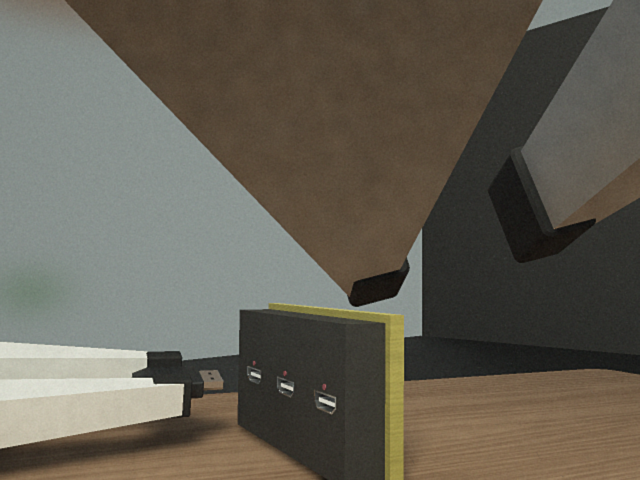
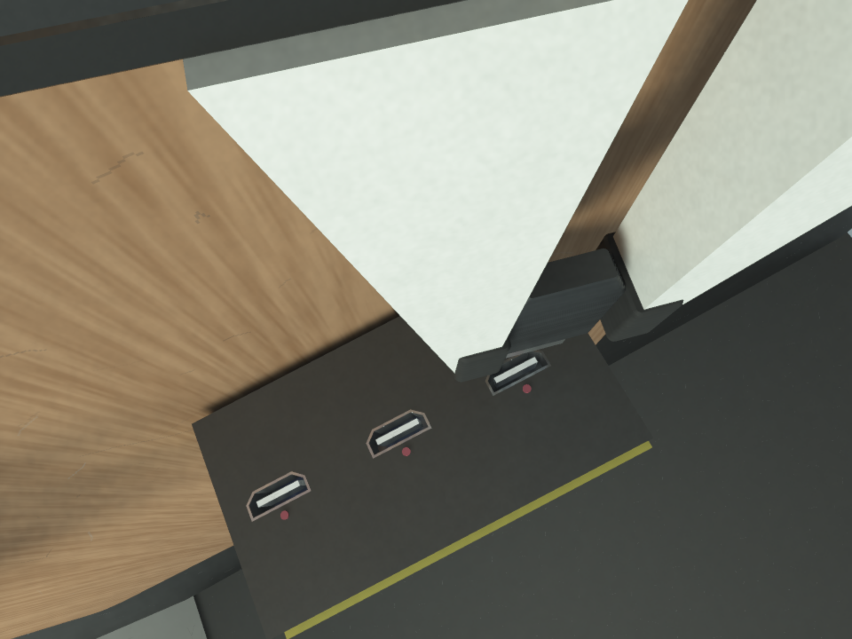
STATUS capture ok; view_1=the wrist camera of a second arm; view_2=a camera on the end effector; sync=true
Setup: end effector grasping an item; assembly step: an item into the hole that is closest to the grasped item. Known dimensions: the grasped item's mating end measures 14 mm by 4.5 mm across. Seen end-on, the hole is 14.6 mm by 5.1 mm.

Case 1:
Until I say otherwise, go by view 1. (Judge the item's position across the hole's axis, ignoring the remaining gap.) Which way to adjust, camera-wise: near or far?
Near.

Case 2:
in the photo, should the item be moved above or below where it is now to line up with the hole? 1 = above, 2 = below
1

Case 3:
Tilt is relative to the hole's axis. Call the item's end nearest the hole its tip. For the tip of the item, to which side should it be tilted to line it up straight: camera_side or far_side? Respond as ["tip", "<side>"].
["tip", "far_side"]

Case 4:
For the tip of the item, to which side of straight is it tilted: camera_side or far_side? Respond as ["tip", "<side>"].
["tip", "camera_side"]
